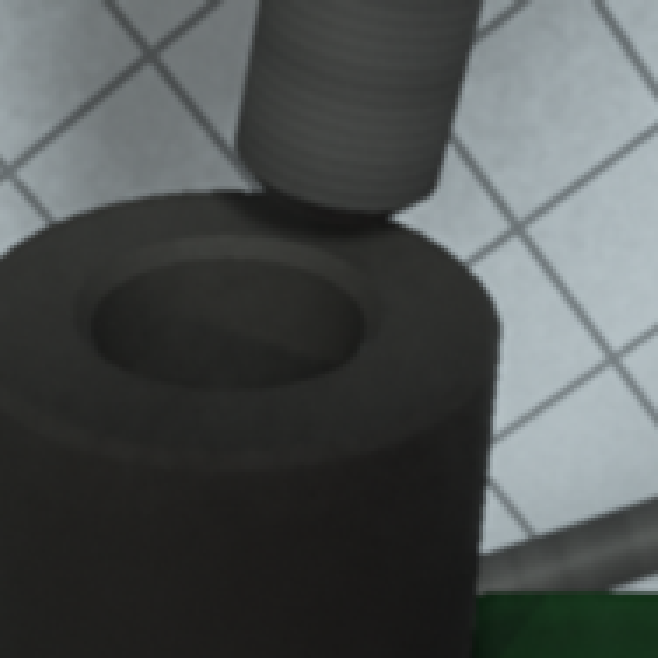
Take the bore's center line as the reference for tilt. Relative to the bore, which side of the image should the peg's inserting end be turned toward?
Right

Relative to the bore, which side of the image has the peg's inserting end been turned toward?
Left

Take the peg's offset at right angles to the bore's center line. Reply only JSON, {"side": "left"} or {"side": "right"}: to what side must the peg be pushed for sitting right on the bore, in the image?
{"side": "left"}

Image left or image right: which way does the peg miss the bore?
Image right

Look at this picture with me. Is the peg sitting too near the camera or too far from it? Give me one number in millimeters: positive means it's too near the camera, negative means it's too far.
-5.8 mm

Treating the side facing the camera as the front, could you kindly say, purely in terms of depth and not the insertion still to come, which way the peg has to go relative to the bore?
Toward the front
